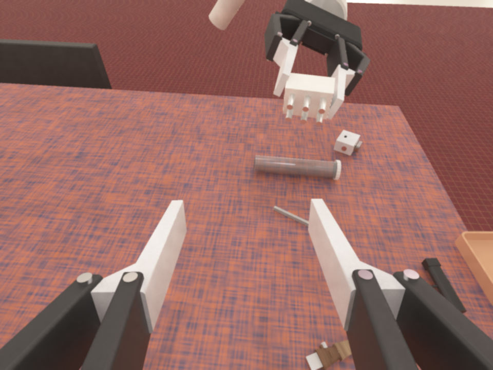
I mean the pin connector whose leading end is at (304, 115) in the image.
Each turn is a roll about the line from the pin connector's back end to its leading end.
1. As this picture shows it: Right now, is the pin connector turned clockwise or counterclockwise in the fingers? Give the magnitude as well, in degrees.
Counterclockwise, 18 degrees
